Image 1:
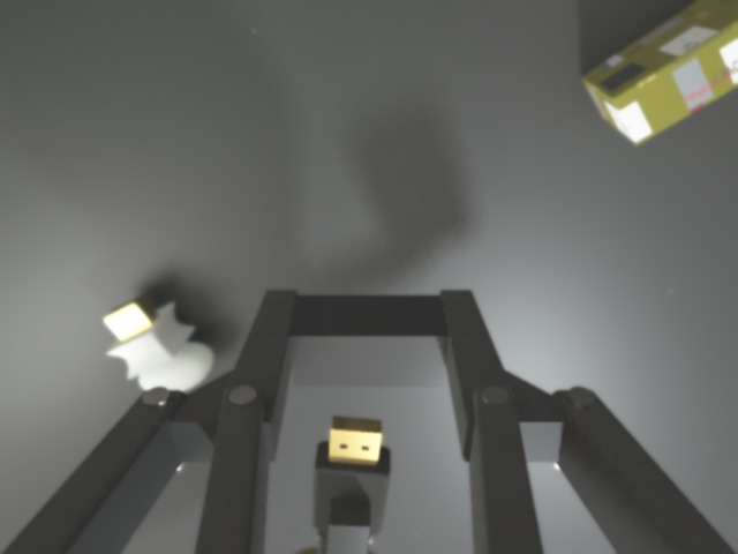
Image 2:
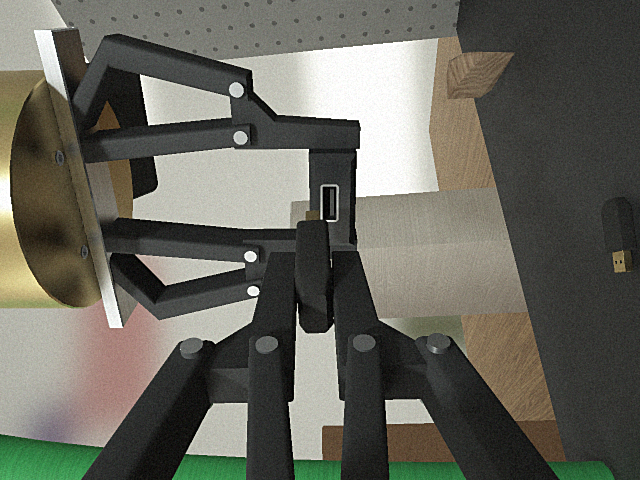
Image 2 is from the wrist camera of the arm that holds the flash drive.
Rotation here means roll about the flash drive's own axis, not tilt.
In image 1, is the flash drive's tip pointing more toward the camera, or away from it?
toward
